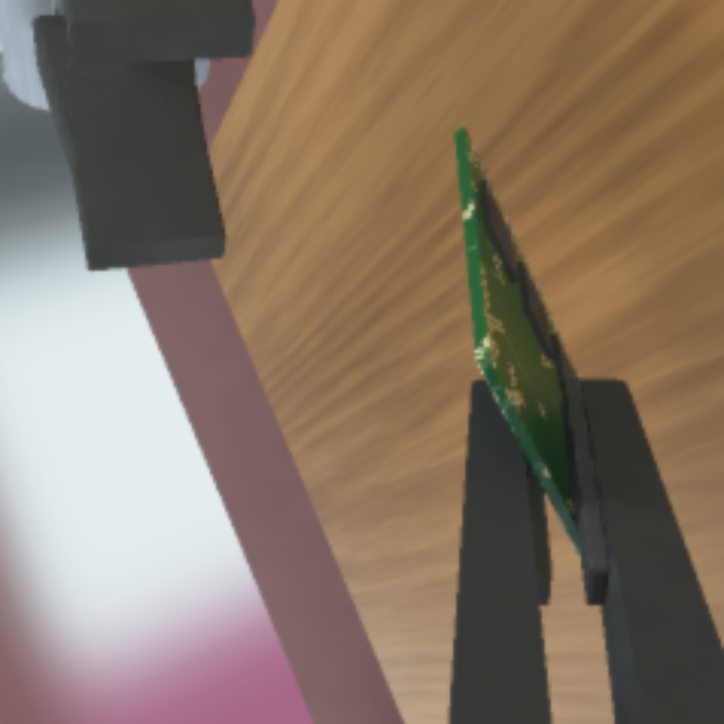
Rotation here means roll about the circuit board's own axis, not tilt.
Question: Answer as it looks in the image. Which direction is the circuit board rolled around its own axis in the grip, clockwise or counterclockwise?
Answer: Counterclockwise

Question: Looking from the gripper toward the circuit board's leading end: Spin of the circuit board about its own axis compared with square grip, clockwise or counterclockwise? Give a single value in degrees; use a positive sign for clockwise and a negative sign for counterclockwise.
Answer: -23.2

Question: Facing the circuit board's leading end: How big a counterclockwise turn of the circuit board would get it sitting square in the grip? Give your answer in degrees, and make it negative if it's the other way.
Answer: +23.2

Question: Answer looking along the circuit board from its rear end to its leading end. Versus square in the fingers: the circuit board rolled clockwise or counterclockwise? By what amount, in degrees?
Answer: Counterclockwise, 23.2°

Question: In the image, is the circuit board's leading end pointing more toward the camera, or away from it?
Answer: Away
